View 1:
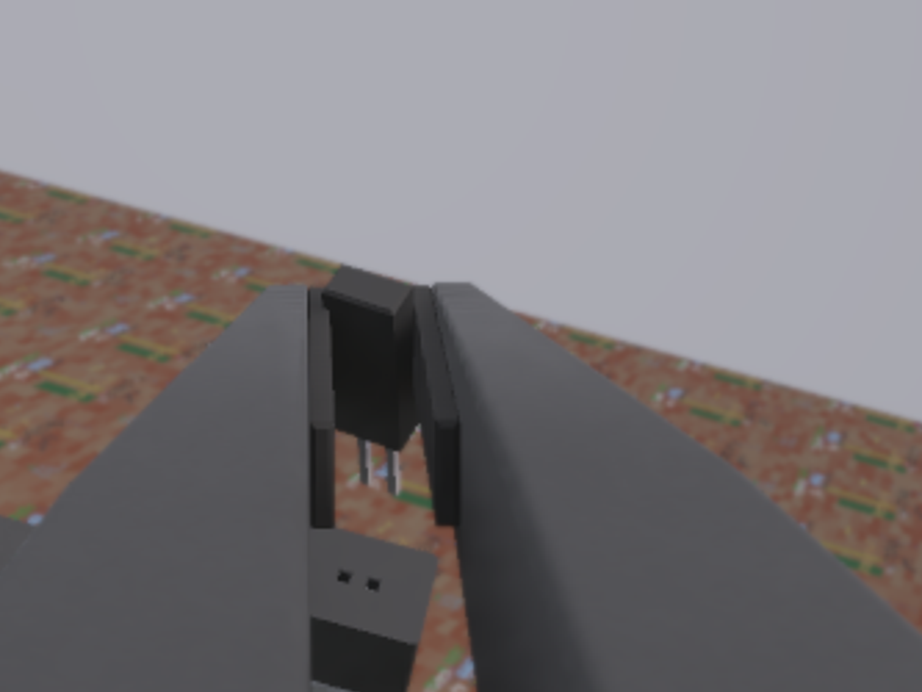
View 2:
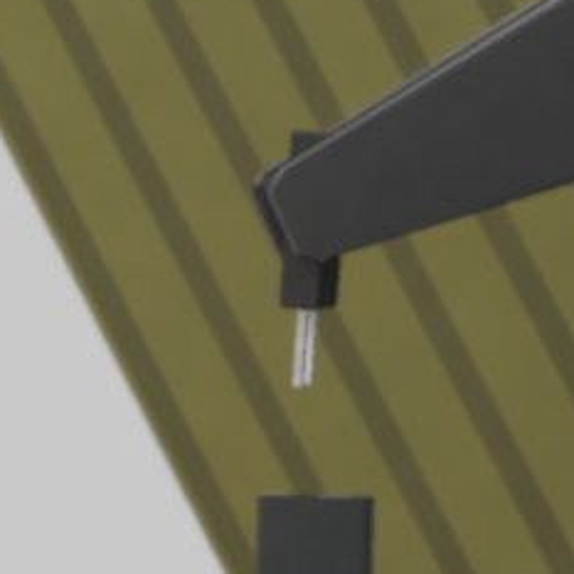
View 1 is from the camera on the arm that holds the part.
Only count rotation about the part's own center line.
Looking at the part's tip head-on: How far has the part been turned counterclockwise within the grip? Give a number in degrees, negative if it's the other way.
28
